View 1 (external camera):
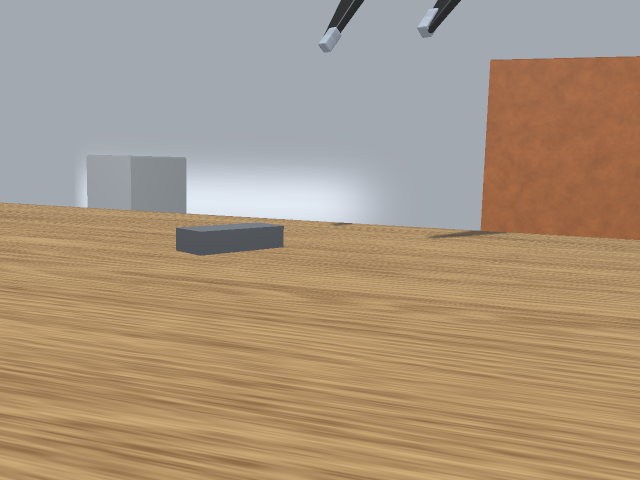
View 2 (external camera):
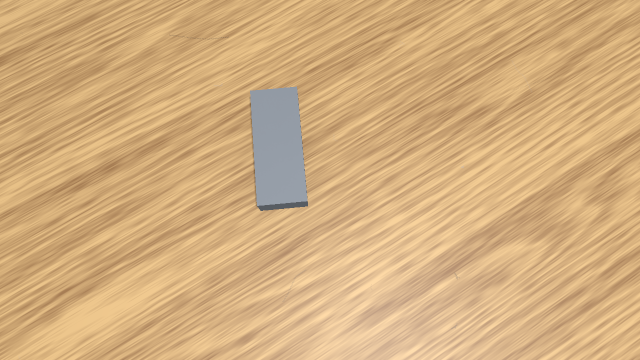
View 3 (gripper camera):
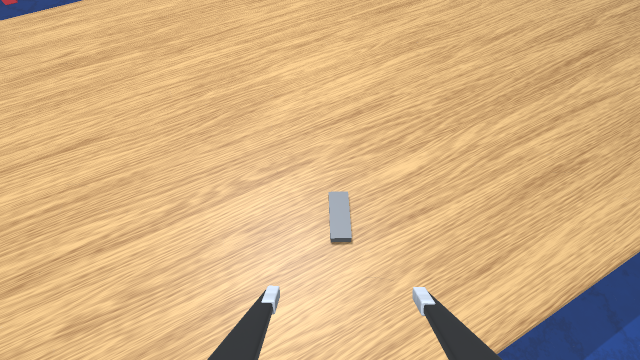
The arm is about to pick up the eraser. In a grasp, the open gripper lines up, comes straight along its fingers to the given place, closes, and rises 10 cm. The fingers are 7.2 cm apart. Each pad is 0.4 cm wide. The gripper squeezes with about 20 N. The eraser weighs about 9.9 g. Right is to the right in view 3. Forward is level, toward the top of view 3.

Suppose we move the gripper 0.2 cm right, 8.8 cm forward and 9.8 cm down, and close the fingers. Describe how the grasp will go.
The fingers miss it, and close on air.

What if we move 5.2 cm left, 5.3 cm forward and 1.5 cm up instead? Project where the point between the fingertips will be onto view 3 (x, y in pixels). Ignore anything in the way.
[255, 195]

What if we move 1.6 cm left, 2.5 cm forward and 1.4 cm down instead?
[317, 254]
